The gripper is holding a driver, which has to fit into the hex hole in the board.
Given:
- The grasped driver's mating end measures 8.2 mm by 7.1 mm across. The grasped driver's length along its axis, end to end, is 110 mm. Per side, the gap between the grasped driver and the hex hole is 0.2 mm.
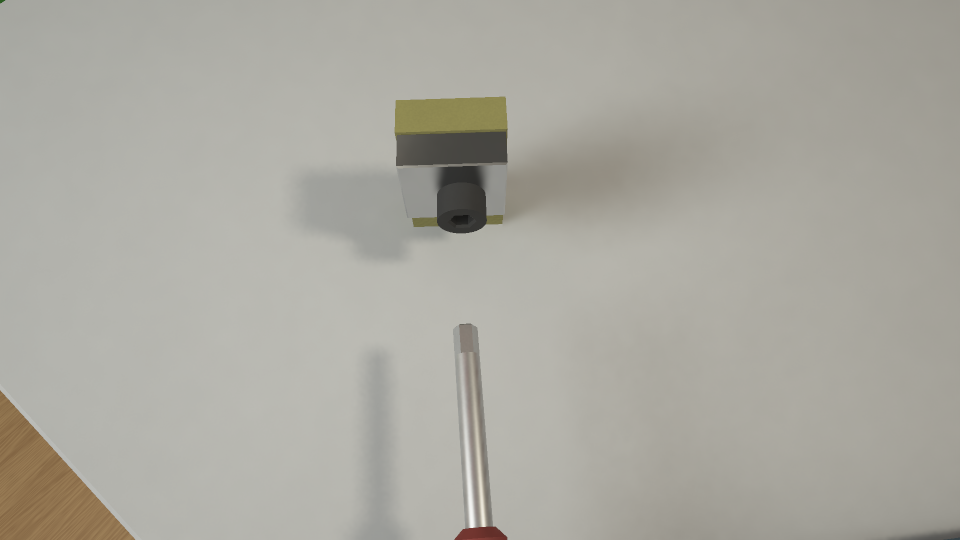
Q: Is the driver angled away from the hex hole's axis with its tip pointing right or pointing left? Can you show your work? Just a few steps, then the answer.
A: Tip at (465, 327)
50 mm back along its center line: (476, 484)
If it were straight, that would be at (469, 484)
The difference has a component of 6.9 px right
At about 3.35 px/mm, that's 6.9 / 3.35 = 2.1 mm
Its rear end leans asin(2.1 / 50) = 2° that way, so its tip points left
Answer: Left
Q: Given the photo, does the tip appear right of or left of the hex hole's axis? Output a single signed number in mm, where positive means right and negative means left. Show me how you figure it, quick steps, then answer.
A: Tip at (465, 327), hex hole at (461, 221)
Gap along the axis ≈ 40.1 mm
Pushed straight in, it lands at (462, 221)
Its miss has a component of 0.3 px right
Scale that way ≈ 2.79 px/mm
Offset = 0.3 / 2.79 = 0.1 mm
Answer: +0.1
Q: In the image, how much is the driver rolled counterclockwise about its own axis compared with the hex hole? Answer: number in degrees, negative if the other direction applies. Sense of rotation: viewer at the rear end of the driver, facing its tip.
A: -2
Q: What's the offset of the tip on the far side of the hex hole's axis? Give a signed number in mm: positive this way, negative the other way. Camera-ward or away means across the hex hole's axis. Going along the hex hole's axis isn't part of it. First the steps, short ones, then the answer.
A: Tip at (465, 327), hex hole at (461, 221)
Gap along the axis ≈ 40.1 mm
Pushed straight in, it lands at (462, 221)
Its miss has a component of 0.0 px away from the camera
Scale that way ≈ 1.38 px/mm
Offset = 0.0 / 1.38 = 0.0 mm
Answer: 0.0
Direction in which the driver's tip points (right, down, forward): [-0.07, -0.90, 0.42]
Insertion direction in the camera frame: [-0.03, -0.91, 0.42]
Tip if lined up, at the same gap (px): (464, 327)
